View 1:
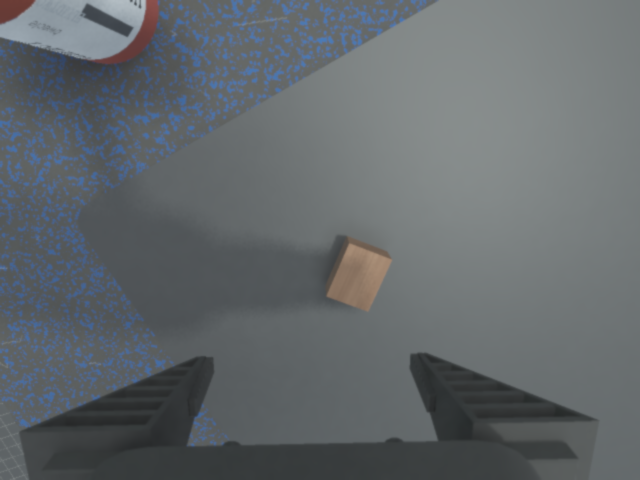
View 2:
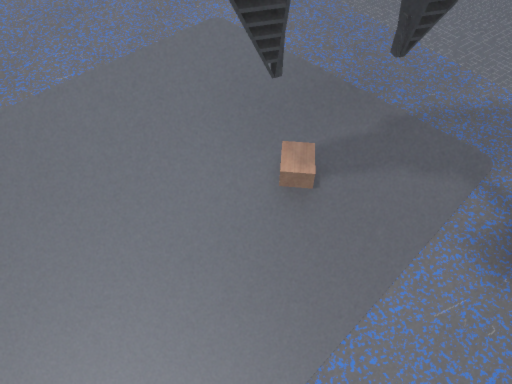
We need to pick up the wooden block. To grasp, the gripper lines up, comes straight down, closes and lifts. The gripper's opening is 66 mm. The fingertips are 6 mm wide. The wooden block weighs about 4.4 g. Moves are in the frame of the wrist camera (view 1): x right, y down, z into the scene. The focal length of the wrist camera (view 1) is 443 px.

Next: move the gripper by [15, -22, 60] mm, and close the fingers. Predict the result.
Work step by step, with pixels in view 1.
Open fingertips: [277, 282] and [416, 281]
Their height above the table: 4 mm
Way in: clear.
The fingers overlap it by 9 mm from their tips.
Width at the pads: 24 mm
Once gripped, the pads press on it about 20° from head-on.
Weight: about 4.4 g
Center of mass: [357, 273], 6 mm horizontally from the middle of where it's gripped
The pads can hold that.
Answer: It's held firmly, and lifts cleanly.
